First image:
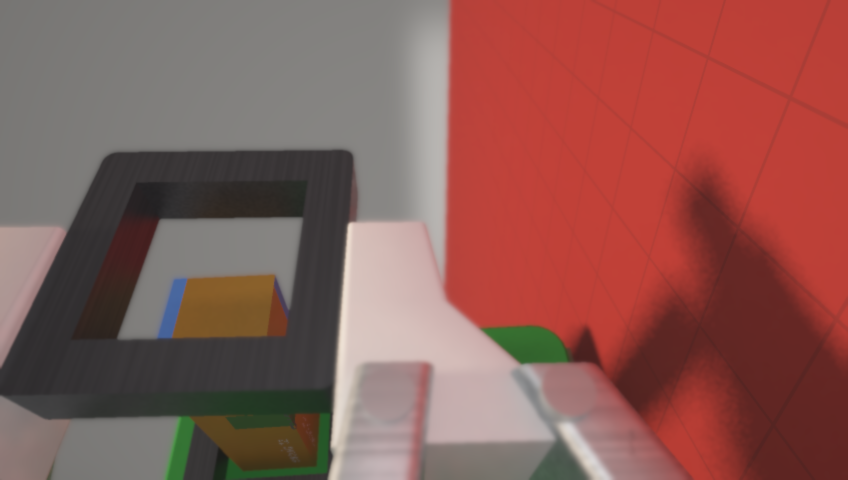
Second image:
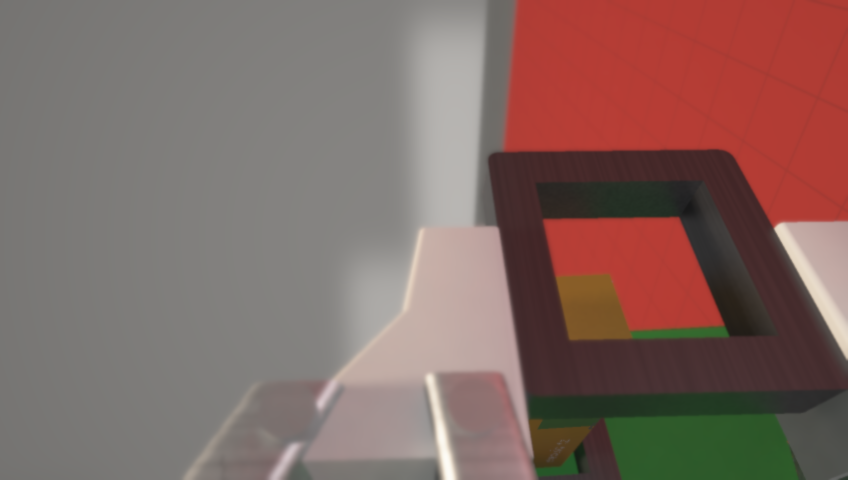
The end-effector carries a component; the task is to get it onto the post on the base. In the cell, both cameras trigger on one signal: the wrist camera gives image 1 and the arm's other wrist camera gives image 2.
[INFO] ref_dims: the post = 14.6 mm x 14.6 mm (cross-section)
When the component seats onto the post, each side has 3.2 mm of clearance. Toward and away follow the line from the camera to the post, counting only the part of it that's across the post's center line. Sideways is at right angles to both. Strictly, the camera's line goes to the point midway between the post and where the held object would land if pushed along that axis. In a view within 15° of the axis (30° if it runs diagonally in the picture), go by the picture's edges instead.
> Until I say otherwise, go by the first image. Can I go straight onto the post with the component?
No. Roll the component 2 degrees anticlockwise, as seen from its rear end. Move the component 3 mm to the left and 2 mm further from the camera. Then guide it straight on.
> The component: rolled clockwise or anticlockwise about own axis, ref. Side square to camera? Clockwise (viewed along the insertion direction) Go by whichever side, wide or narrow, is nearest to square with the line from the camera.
clockwise
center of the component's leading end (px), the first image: (222, 285)
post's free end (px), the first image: (215, 320)
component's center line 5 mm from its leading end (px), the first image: (209, 262)
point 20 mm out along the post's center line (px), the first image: (158, 227)
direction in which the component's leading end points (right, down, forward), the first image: [-0.01, 0.60, 0.80]
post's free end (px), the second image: (573, 320)
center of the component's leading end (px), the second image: (622, 285)
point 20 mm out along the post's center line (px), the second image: (618, 227)
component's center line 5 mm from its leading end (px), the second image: (636, 262)
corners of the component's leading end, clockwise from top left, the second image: (480, 189), (704, 187), (813, 413), (509, 421)
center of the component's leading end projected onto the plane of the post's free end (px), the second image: (601, 322)
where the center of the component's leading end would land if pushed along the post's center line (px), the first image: (242, 322)
